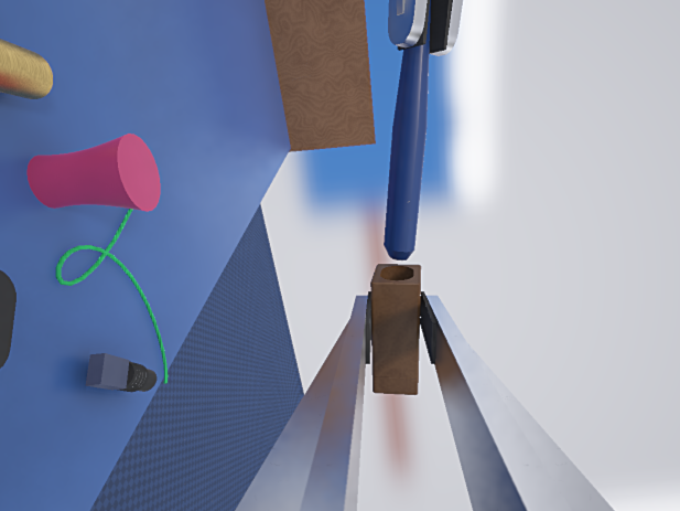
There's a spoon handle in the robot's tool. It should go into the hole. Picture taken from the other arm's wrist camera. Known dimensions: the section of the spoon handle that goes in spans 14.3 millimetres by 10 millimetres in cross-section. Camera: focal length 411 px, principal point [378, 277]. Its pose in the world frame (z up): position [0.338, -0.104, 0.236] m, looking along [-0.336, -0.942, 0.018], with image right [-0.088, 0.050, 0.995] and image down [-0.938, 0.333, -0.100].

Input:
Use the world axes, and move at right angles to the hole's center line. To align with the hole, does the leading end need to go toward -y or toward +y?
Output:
+y
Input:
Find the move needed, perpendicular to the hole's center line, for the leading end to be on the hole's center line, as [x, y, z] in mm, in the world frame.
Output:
[0.1, 9.3, -1.2]
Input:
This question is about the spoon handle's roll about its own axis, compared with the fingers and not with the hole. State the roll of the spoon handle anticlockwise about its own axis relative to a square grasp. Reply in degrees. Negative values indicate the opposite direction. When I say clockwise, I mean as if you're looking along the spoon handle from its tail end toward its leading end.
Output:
-16
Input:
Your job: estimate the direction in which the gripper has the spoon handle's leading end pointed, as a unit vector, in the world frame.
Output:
[-0.99, 0.04, -0.16]
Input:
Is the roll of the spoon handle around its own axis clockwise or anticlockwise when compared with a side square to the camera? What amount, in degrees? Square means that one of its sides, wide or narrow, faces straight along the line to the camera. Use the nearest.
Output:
23° anticlockwise
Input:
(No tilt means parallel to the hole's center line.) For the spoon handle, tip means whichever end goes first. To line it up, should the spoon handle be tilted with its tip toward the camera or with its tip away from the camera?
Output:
Tilt it 3° with its tip away from the camera.
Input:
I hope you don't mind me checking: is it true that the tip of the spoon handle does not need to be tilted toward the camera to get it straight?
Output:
Yes
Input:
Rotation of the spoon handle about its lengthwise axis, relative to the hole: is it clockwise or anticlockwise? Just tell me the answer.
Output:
Anticlockwise
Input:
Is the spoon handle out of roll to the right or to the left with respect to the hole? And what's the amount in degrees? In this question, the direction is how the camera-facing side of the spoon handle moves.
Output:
25° right
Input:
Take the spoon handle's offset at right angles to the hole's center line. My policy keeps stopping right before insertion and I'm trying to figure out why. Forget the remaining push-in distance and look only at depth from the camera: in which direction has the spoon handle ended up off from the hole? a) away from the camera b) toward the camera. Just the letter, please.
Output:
a
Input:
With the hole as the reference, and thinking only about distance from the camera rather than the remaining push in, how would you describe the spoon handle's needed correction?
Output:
Closer to the camera
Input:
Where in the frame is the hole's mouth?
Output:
[397, 272]
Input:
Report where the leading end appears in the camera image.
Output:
[398, 257]
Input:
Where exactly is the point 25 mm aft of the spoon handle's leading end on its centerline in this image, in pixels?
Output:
[404, 189]
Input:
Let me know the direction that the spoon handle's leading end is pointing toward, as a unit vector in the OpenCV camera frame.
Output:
[-0.07, 0.95, 0.29]
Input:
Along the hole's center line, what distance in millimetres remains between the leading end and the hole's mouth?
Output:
2.7 mm
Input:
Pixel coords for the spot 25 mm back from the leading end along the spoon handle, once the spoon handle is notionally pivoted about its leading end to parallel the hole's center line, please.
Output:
[398, 189]
